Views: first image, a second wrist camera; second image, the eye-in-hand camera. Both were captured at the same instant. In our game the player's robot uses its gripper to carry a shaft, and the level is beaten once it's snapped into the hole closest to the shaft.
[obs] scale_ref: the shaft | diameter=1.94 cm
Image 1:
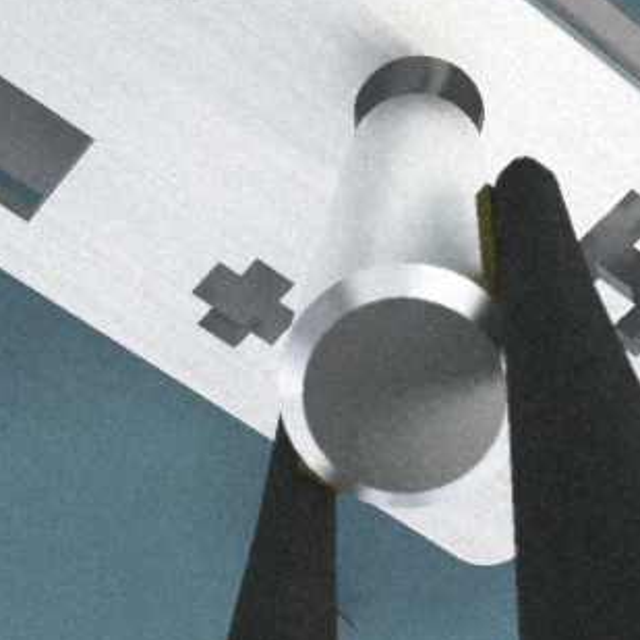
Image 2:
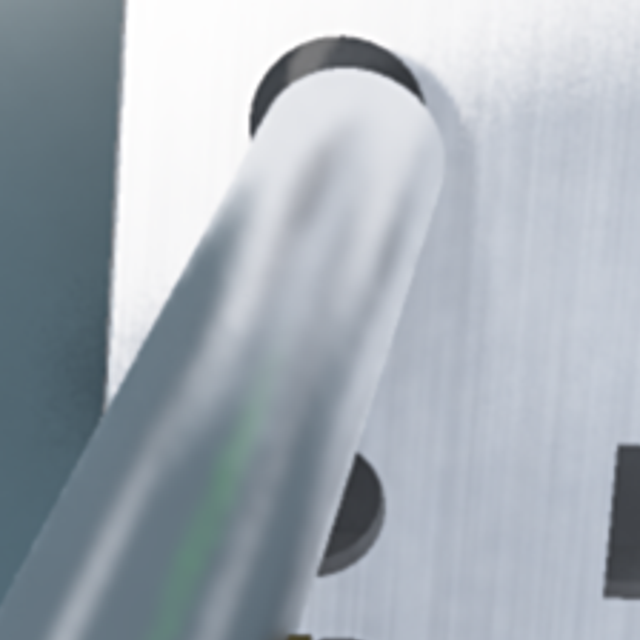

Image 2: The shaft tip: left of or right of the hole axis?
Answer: Right
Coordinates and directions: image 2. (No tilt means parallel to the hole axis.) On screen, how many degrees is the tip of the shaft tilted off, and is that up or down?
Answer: 11.8°, up
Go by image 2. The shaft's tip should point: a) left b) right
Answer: a
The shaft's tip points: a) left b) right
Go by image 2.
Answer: b
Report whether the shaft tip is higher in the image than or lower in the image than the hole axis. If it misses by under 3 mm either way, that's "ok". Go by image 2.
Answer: ok
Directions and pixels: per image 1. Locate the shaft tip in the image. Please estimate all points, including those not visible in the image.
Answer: [416, 159]
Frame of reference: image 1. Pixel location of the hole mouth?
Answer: [418, 115]
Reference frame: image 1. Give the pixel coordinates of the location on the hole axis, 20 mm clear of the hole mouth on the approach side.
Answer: [421, 179]
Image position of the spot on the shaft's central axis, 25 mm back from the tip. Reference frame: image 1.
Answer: [414, 192]
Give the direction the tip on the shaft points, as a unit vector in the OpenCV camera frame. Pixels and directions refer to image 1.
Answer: [0.02, -0.19, 0.98]
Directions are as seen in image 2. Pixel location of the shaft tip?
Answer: [354, 148]
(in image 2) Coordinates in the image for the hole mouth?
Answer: [338, 123]
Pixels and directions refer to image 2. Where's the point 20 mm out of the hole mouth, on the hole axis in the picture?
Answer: [350, 164]
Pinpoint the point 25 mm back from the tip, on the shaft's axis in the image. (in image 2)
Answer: [307, 258]
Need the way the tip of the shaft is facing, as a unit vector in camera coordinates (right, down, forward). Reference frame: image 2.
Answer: [0.21, -0.37, 0.91]
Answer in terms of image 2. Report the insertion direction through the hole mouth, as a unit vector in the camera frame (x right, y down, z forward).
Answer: [-0.03, -0.18, 0.98]
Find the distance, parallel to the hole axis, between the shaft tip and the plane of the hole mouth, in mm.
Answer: 12.4 mm
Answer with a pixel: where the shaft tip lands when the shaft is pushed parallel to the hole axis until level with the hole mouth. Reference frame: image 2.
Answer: [346, 123]
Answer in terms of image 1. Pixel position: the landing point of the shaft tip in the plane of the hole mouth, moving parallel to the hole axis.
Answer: [415, 120]
